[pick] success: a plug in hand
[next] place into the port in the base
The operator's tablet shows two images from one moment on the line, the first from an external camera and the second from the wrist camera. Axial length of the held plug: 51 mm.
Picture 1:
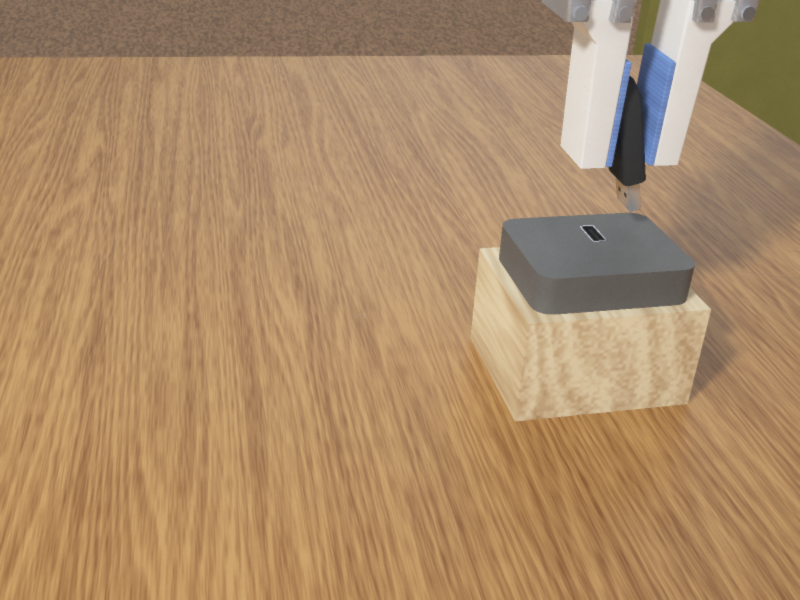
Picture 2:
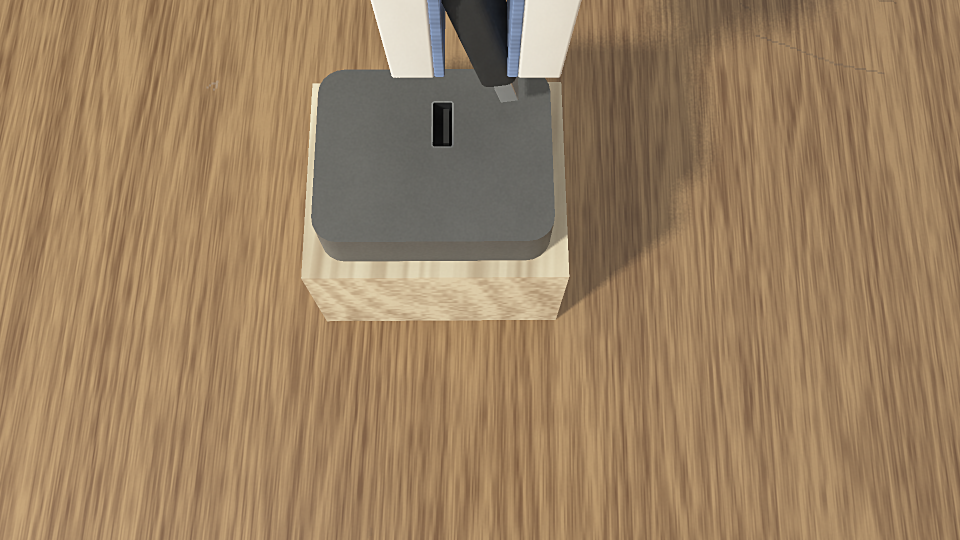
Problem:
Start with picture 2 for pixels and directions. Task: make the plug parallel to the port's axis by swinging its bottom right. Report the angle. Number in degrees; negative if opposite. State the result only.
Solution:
-14
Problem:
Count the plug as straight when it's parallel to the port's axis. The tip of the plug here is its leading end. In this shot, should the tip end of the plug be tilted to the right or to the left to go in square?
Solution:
It should be tilted to the left.
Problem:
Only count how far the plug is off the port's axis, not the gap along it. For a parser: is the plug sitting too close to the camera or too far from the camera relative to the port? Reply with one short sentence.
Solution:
It is too far from the camera.
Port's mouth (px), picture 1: (593,233)
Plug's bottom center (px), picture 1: (628,203)
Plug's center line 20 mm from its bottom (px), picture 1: (625,156)
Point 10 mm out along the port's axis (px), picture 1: (597,208)
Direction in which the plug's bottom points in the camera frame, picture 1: [0.19, 0.81, 0.55]
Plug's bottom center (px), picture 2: (509,80)
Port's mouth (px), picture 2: (442,124)
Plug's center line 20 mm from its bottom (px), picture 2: (490,36)
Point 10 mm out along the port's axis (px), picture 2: (441,104)
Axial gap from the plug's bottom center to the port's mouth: 7.4 mm
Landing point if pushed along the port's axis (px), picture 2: (508,95)
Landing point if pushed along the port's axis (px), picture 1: (625,221)
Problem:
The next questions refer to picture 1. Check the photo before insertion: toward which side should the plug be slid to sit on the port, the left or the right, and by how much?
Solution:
The left, 10.9 mm
